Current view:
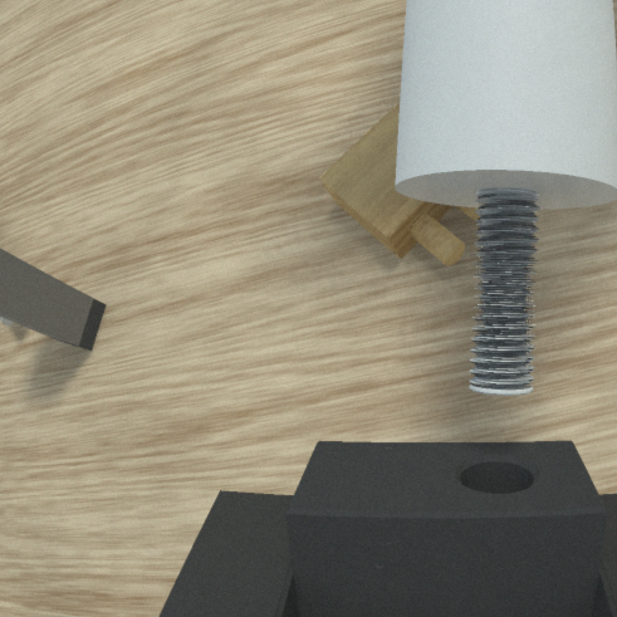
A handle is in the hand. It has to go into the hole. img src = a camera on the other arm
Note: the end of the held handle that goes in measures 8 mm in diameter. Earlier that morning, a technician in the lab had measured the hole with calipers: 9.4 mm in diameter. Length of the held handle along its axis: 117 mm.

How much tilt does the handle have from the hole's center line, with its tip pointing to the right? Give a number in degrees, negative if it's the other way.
-0.8
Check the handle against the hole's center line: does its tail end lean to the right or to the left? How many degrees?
right, 0.8°
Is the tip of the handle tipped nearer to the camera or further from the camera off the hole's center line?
nearer
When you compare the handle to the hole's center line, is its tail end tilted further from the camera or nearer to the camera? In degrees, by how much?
further, 10.9°
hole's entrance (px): (497, 472)
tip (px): (501, 390)
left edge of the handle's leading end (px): (469, 389)
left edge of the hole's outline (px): (460, 471)
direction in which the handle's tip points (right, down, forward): [-0.03, 1.00, 0.00]
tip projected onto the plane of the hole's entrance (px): (498, 473)
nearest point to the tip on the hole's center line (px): (500, 390)
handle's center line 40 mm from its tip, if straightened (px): (505, 49)
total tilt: 11.0°
